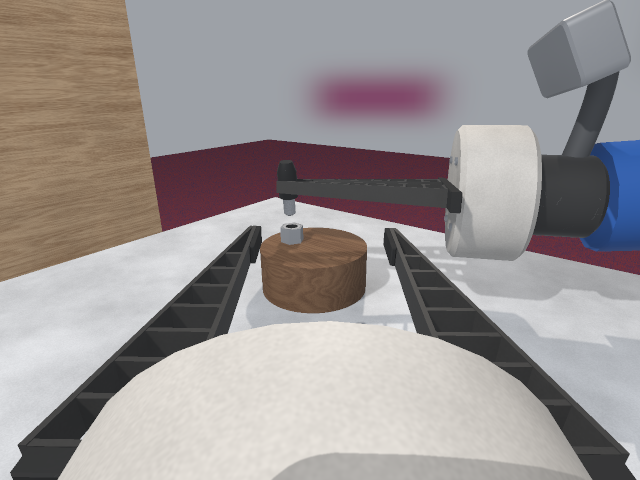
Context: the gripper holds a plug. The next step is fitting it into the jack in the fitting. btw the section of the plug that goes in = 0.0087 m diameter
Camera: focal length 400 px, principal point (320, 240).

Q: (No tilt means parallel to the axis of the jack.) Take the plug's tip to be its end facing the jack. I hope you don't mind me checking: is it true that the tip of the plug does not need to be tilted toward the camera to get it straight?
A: No

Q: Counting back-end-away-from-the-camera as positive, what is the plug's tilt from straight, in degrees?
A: -6.2 degrees

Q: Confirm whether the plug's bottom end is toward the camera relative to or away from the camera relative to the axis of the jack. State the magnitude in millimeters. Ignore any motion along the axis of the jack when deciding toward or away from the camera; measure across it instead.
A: Can't tell exactly from this view: probably between 5 mm toward and 5 mm away. I'd look again from closer, or from another side.
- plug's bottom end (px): (290, 214)
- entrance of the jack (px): (291, 226)
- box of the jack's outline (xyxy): [285, 224, 297, 228]
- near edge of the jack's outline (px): (291, 228)
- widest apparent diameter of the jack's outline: 12 px
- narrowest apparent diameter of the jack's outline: 4 px
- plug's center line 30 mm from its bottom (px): (286, 175)
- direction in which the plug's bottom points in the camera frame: [0.04, 0.88, 0.47]
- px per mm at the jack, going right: 1.3
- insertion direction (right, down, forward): [0.01, 0.93, 0.36]
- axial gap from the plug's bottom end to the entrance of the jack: 9 mm
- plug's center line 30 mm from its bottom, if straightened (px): (288, 174)
